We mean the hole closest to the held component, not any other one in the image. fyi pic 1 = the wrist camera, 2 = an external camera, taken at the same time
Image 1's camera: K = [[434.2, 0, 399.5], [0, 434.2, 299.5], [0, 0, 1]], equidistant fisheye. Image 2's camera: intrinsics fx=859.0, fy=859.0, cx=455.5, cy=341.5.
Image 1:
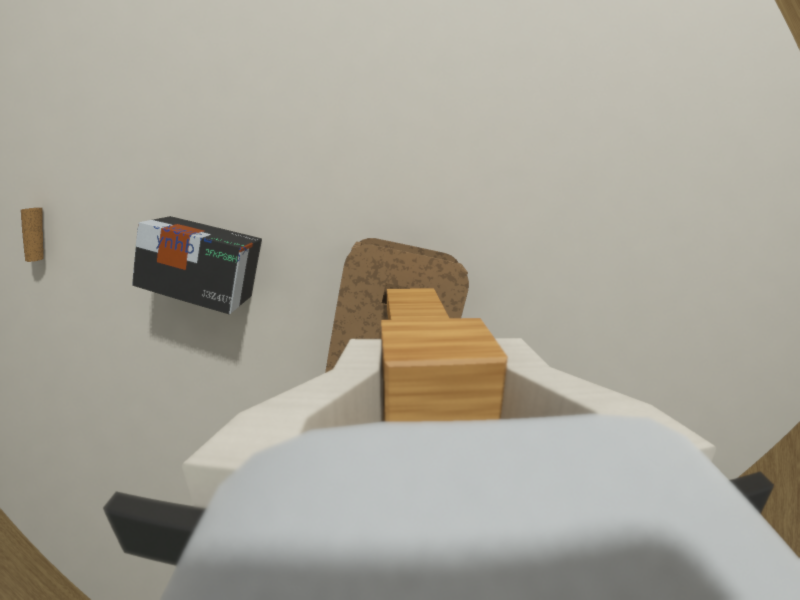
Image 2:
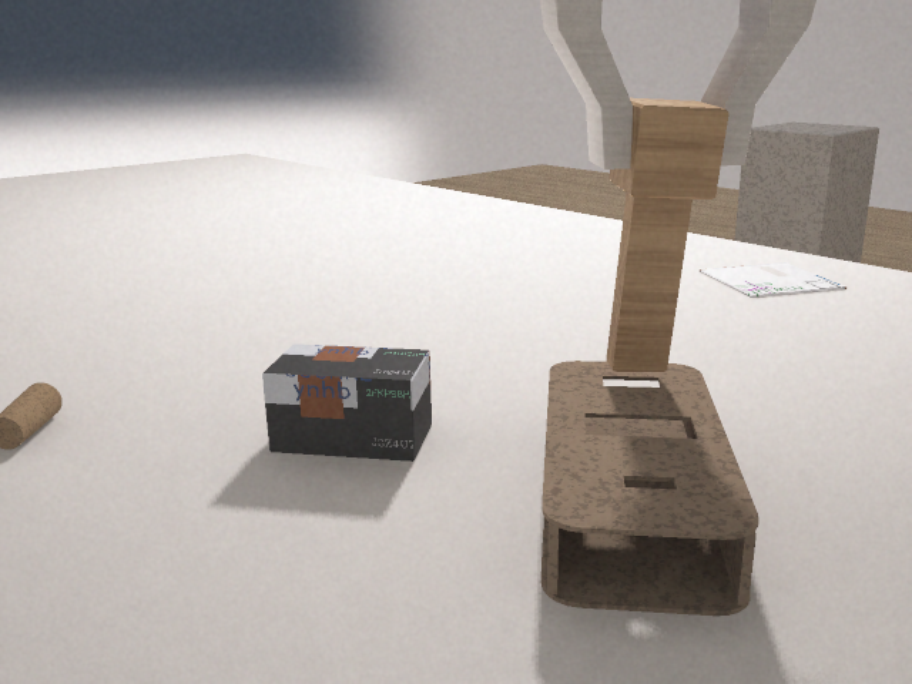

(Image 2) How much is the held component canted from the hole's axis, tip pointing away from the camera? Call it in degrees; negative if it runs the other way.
1

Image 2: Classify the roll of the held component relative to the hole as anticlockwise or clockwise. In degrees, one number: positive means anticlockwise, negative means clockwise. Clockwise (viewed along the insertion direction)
12

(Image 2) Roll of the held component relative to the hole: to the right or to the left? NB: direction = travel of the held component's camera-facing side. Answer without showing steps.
Right

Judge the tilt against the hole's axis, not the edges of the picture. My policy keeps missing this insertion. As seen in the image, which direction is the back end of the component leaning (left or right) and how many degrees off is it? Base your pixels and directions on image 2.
Right, 4 degrees

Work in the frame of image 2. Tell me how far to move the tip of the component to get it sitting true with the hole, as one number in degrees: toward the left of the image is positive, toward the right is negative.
-4°

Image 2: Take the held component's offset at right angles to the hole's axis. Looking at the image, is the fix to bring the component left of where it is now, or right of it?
The fix is to bring it left.
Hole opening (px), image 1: (406, 298)
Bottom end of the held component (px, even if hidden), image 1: (410, 298)
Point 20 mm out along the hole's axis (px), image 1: (406, 310)
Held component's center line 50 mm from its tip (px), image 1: (422, 338)
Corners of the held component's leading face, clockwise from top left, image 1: (389, 290), (430, 290), (430, 306), (389, 307)
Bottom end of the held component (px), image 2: (635, 367)
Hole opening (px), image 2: (631, 381)
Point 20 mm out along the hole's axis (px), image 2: (633, 333)
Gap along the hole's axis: 5 mm
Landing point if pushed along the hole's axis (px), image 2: (635, 380)
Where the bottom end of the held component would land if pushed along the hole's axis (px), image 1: (409, 295)

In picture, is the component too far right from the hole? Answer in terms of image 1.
Yes

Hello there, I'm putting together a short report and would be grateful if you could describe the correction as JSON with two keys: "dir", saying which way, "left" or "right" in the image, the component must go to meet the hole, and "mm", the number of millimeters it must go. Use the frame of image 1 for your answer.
{"dir": "left", "mm": 2}

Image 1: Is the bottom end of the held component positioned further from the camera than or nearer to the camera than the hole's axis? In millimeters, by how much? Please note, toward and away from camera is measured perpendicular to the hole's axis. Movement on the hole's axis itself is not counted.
Nearer, 1 mm

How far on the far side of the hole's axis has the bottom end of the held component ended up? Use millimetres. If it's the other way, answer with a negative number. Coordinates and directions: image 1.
-1
